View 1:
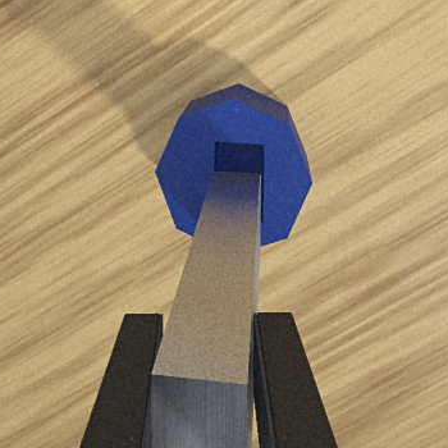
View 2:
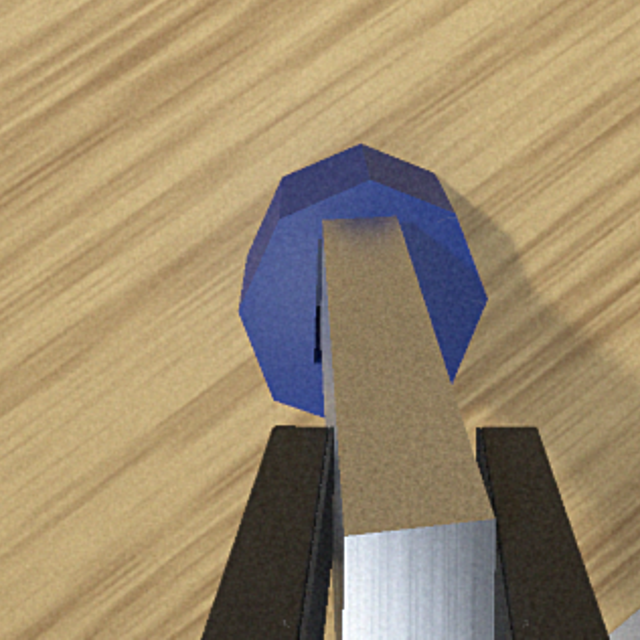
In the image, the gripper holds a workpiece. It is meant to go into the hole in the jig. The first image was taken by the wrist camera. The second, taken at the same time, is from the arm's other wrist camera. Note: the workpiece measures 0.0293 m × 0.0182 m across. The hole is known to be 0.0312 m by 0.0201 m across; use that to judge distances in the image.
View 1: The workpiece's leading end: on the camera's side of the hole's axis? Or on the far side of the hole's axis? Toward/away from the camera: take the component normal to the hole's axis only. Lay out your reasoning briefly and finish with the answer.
View 1: leading end at (236, 209), hole at (238, 181)
View 2: leading end at (359, 278), hole at (355, 299)
Let g be the gap along the axis, d the offset away from view 1's camera, and s the offset to the right in view 1
s ≈ 1.1 mm
In view 1 it looks 10.0 mm out along the axis: 0.4 g + 0.92 d - 0.01 s = 10.0
In view 2 it looks -4.3 mm out along the axis: 0.48 g - 0.83 d - 0.28 s = -4.3
Solving: g = 6.0 mm, d = 8.3 mm
=> far side

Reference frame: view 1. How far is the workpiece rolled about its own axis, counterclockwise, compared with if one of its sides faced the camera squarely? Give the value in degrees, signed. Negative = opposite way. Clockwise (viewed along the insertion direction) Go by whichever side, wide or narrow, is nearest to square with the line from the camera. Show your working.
Across its leading end, its midline runs from (213, 208) to (260, 211)
Square to the camera, that would run from (213, 204) to (260, 214)
So it's rolled about 9° counterclockwise
=> 9

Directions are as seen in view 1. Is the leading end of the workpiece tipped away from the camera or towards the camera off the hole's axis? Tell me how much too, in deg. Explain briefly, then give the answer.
Leading end at (236, 209)
50 mm back along its center line: (222, 299)
If it were straight, that would be at (222, 296)
The difference has a component of 3.3 px away from the camera
At about 3.53 px/mm, that's 3.3 / 3.53 = 0.9 mm
Its tail end leans asin(0.9 / 50) = 1° that way, so its leading end points towards the camera
=> towards, 1°
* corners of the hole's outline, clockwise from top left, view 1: (214, 141), (264, 144), (262, 223), (212, 218)
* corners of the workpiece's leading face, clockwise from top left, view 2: (322, 219), (396, 215), (395, 336), (321, 342)
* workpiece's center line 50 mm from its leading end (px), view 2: (381, 415)
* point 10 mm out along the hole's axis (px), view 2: (359, 321)
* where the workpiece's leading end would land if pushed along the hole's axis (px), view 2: (357, 266)
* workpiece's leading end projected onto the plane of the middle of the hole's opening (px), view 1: (237, 202)
